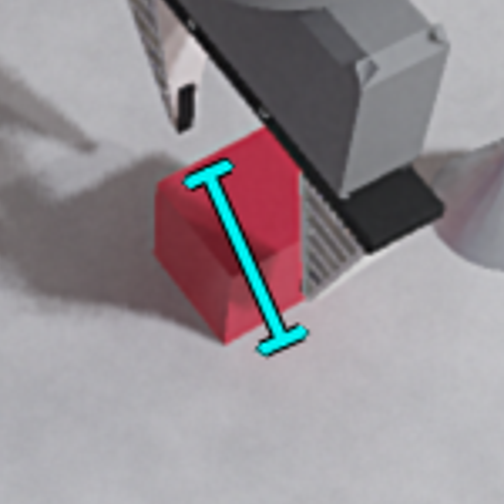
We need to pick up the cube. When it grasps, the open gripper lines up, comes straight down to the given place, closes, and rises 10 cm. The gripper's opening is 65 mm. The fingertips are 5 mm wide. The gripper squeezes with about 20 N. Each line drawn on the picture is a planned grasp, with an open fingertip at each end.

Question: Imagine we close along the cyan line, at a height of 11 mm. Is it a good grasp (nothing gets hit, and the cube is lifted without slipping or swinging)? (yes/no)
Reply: yes
